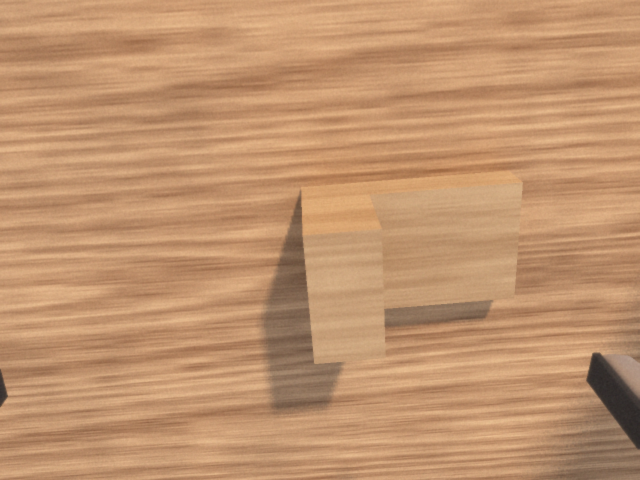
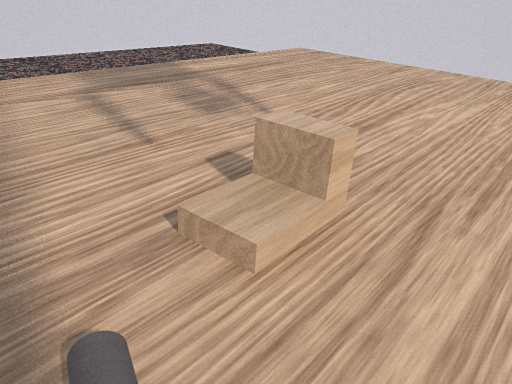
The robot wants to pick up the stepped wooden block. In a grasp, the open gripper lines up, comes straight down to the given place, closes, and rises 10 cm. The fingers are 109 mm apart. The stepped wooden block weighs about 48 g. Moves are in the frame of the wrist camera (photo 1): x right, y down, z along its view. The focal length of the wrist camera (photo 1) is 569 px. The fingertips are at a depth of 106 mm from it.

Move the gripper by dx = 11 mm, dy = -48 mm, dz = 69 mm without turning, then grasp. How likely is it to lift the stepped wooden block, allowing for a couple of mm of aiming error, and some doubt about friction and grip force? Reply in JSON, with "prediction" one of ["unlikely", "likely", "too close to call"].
{"prediction": "unlikely"}

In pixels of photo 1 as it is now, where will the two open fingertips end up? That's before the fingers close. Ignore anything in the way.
(166, 167) and (518, 162)

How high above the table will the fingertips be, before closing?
26 mm

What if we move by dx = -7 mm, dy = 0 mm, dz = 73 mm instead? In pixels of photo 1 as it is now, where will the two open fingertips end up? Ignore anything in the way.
(113, 321) and (459, 314)
